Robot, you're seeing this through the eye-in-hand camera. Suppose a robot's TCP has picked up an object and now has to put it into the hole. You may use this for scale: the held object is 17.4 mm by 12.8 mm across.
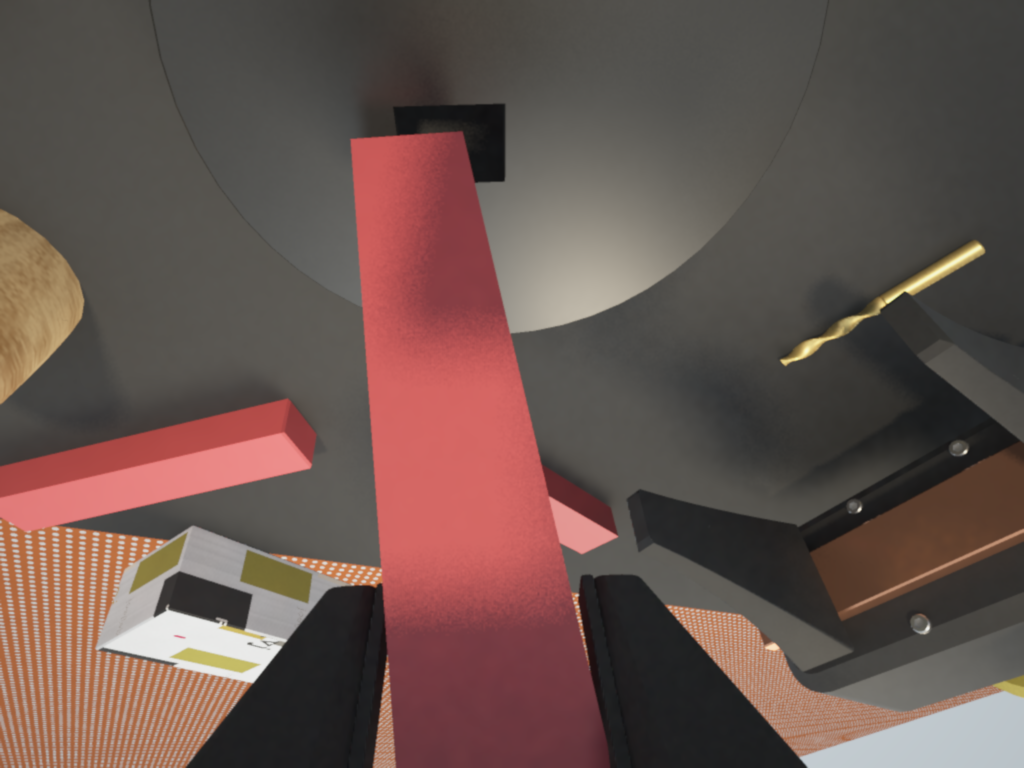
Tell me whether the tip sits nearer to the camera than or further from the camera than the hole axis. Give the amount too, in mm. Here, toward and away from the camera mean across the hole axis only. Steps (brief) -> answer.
Tip at (410, 167), hole at (452, 146)
Gap along the axis ≈ 4.5 mm
Pushed straight in, it lands at (411, 155)
Its miss has a component of 9.9 px further from the camera
Scale that way ≈ 5.72 px/mm
Offset = 9.9 / 5.72 = 1.7 mm
So: 1.7 mm further
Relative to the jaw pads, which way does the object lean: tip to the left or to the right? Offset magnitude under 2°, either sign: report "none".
left
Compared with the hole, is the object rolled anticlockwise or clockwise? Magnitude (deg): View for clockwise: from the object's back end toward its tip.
1° clockwise
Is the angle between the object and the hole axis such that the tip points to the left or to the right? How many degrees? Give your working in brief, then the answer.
Tip at (410, 167)
50 mm back along its center line: (451, 430)
If it were straight, that would be at (404, 384)
The difference has a component of 44.4 px to the right
At about 8.8 px/mm, that's 44.4 / 8.8 = 5.0 mm
Its back end leans asin(5.0 / 50) = 6° that way, so its tip points to the left
So: 6° left
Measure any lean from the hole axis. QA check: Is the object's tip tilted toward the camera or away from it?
The tip is tilted 11° toward the camera.
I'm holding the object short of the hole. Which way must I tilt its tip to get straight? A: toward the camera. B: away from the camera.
B
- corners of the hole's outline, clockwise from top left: (392, 106), (505, 103), (505, 181), (403, 185)
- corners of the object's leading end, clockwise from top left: (355, 140), (457, 132), (459, 191), (367, 199)
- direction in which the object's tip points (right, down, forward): [-0.19, -0.84, 0.52]
